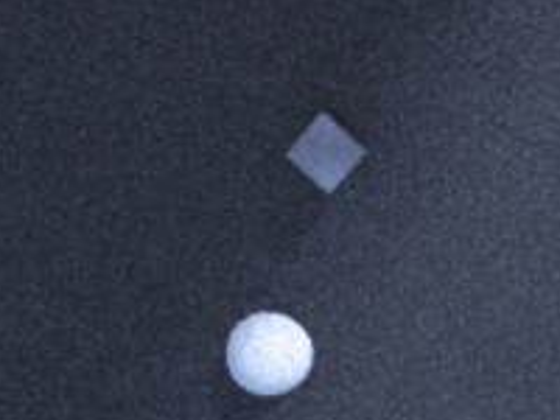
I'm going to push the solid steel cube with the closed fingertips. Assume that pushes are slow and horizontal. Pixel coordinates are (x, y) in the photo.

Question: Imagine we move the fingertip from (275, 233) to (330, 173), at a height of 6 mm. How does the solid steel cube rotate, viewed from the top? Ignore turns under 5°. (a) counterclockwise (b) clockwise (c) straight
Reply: a
